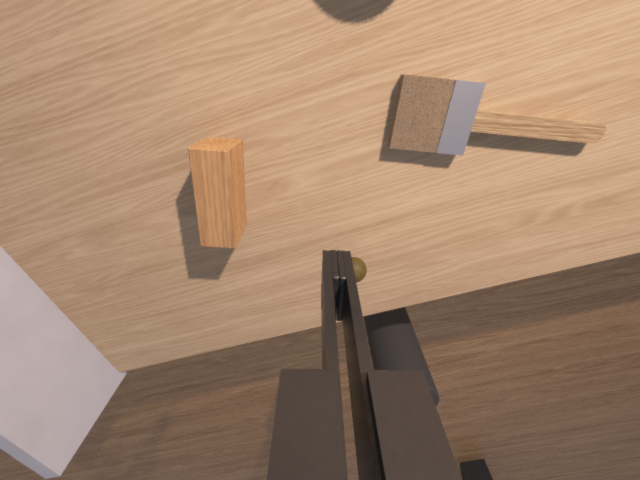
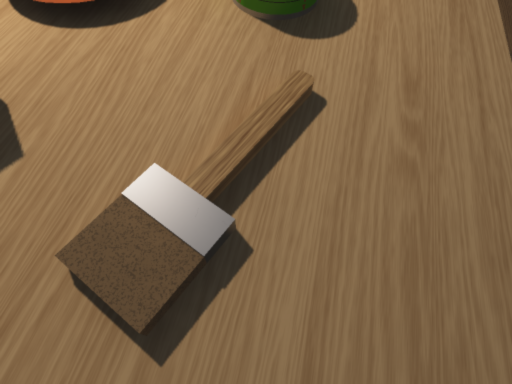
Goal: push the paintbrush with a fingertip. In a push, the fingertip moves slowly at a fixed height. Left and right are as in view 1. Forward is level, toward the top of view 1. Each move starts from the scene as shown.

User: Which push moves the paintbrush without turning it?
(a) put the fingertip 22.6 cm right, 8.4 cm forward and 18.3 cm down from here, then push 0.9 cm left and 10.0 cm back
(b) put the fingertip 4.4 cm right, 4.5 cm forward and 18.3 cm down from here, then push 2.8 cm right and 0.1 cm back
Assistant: (b)
